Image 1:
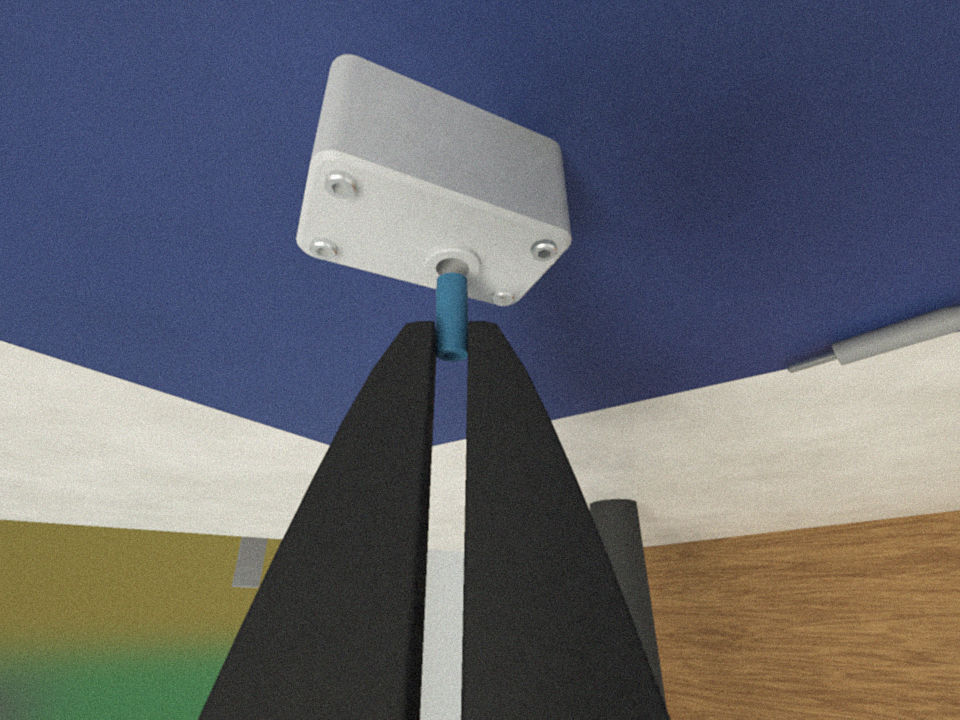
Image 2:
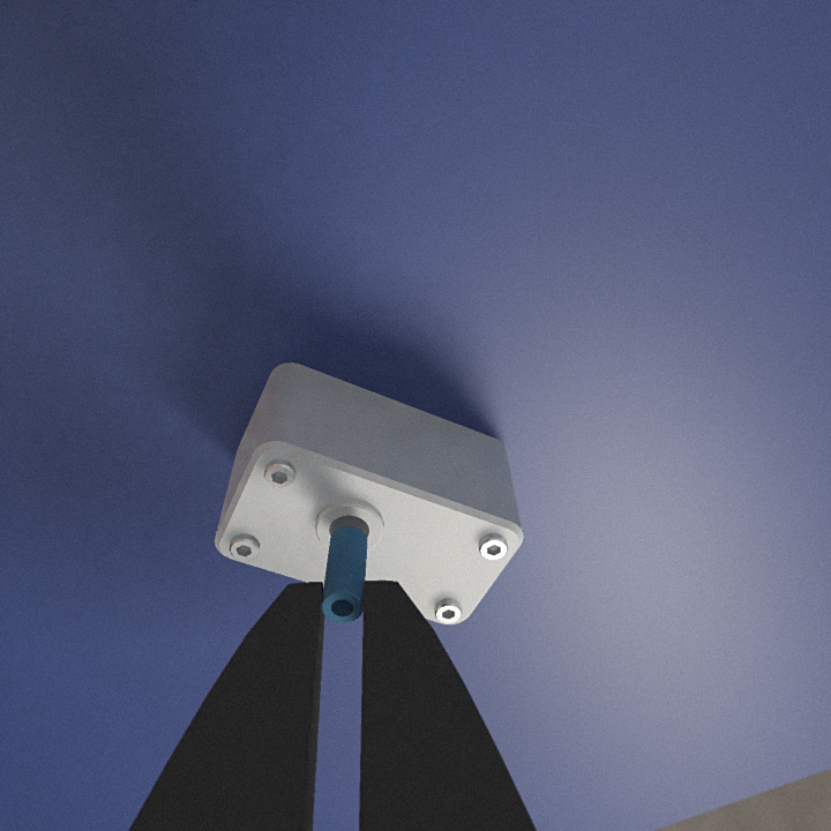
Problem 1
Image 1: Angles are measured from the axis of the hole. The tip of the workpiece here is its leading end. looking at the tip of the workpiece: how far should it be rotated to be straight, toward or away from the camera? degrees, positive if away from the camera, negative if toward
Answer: +5.5°
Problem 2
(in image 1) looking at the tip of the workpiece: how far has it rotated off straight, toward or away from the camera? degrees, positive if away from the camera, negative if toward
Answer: -5.5°
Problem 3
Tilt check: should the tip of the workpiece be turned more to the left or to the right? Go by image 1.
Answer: right
